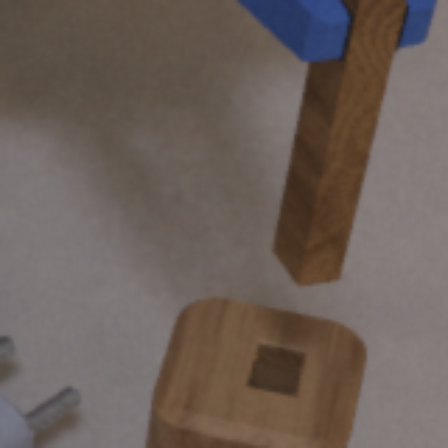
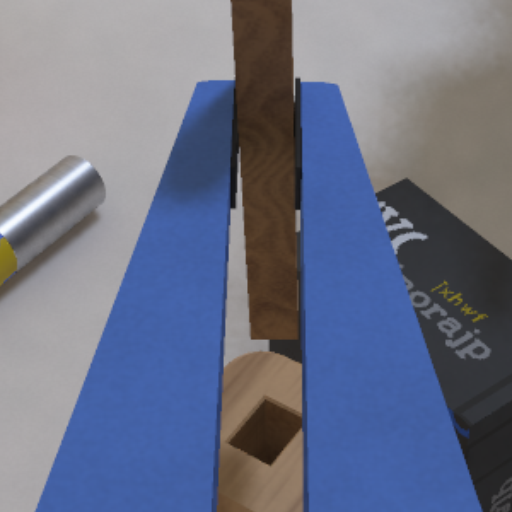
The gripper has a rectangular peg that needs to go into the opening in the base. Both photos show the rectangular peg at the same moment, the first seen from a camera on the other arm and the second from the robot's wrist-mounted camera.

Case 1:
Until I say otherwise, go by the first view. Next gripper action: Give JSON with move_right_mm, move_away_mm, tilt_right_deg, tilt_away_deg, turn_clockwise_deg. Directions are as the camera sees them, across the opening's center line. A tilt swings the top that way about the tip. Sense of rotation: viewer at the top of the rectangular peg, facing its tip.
{"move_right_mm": -0.6, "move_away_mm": 2.1, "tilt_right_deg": 1, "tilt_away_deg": -6, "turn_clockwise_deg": 32}
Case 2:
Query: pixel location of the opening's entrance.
(277, 367)
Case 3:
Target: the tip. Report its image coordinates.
(305, 266)
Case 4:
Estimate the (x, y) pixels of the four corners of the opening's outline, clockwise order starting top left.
(259, 341), (306, 350), (295, 395), (247, 385)
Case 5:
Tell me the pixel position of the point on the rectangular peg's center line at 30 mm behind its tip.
(346, 76)
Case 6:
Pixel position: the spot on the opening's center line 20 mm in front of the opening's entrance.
(299, 271)
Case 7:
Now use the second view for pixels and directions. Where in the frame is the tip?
(274, 314)
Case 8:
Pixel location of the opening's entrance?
(267, 430)
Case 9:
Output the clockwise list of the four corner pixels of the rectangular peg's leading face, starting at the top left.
(251, 289), (297, 289), (297, 340), (250, 341)
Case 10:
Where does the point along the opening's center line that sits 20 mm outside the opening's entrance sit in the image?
(269, 338)
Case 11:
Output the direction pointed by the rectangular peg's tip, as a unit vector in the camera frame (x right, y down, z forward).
[0.03, 0.72, 0.69]
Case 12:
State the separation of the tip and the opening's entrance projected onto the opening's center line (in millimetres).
22.8 mm
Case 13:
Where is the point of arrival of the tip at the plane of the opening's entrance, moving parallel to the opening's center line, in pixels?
(271, 419)
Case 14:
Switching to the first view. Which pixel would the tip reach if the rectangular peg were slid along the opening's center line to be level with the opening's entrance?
(278, 377)
